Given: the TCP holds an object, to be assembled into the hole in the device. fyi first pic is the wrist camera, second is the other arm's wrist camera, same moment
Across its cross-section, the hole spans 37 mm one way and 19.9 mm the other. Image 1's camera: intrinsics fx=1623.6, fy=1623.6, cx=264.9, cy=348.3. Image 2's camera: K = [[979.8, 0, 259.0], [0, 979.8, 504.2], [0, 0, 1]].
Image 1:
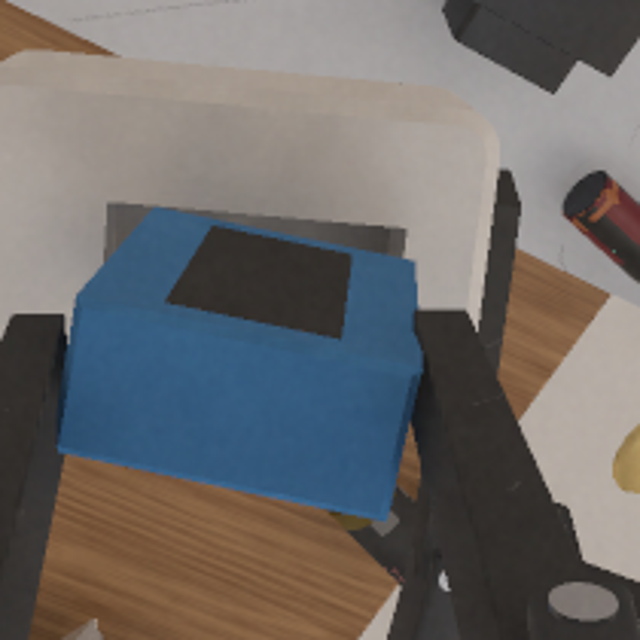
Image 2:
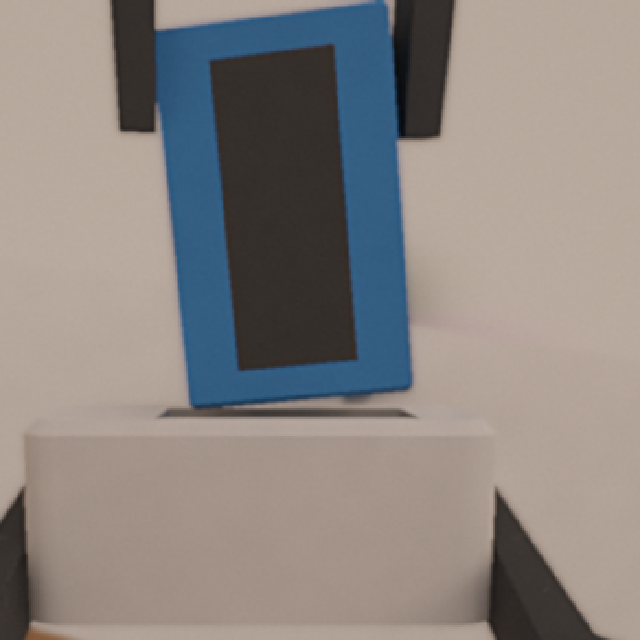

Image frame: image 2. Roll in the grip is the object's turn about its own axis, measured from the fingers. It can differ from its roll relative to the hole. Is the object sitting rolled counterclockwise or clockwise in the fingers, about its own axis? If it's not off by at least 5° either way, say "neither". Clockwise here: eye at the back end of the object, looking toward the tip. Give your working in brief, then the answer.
Across its tip, its midline runs from (203, 406) to (406, 389)
Square in the fingers, that would run from (202, 408) to (403, 388)
So it's rolled about 12° clockwise
Answer: Clockwise

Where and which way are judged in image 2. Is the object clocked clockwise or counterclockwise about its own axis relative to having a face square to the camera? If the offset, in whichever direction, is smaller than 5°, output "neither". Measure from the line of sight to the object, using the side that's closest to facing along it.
neither

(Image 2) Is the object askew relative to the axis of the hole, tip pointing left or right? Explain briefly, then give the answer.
Tip at (303, 398)
50 mm back along its center line: (274, 46)
If it were straight, that would be at (306, 44)
The difference has a component of 32.0 px left
At about 7.04 px/mm, that's 32.0 / 7.04 = 4.5 mm
Its back end leans asin(4.5 / 50) = 5° that way, so its tip points right
Answer: Right

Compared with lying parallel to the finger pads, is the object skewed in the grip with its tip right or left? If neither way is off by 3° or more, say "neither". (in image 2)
Right

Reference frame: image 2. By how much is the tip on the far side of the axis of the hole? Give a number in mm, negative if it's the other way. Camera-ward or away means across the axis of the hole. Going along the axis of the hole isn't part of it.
+1.0

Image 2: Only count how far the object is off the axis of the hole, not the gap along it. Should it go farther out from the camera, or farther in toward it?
Farther in toward the camera, 1.0 mm.

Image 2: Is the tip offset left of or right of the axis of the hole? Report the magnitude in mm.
2.6 mm right

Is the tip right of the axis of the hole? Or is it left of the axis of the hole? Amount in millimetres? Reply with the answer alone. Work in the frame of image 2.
2.6 mm right
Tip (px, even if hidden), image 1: (273, 292)
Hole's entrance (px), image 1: (250, 293)
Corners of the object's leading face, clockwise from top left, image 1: (161, 213), (406, 264), (383, 370), (142, 319)
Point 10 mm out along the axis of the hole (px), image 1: (251, 312)
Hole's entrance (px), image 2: (285, 412)
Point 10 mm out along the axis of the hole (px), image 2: (286, 345)
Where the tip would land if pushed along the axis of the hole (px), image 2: (303, 412)
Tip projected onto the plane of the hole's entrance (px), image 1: (272, 288)
